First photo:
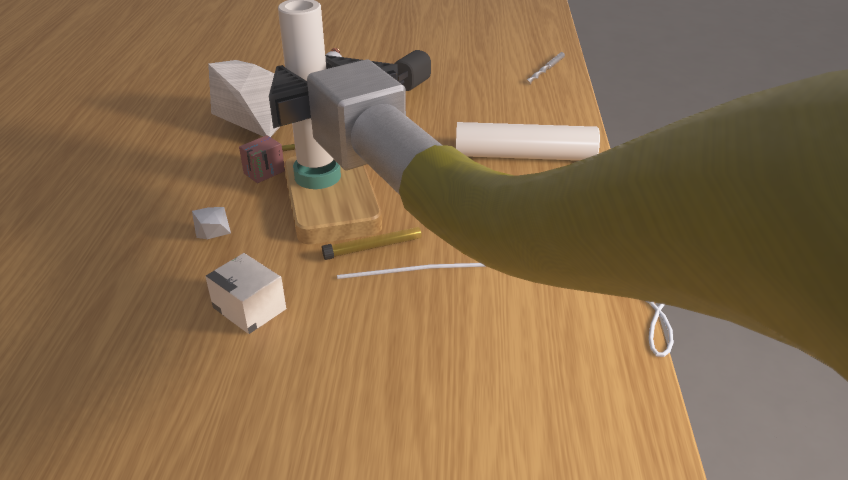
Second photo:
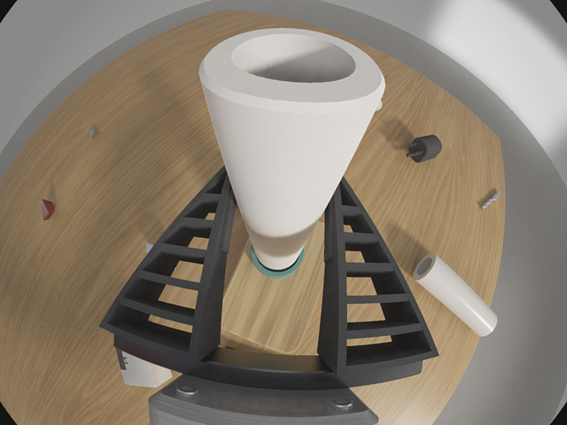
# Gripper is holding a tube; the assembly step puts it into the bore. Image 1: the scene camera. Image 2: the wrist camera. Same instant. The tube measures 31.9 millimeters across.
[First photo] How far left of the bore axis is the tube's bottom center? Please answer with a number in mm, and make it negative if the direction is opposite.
+0.4
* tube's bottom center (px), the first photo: [315, 157]
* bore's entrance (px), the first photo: [316, 164]
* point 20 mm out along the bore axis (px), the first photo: [314, 143]
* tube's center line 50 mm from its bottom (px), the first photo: [309, 104]
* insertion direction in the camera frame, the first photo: [0.00, 0.79, 0.62]
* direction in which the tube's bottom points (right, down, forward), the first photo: [0.00, 0.78, 0.62]
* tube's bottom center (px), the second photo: [277, 247]
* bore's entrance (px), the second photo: [277, 249]
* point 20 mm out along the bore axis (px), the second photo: [278, 242]
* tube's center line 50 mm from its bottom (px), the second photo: [279, 223]
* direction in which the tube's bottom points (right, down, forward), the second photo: [-0.05, 0.39, 0.92]
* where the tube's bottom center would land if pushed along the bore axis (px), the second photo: [277, 249]
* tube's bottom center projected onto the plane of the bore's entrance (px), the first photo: [316, 164]
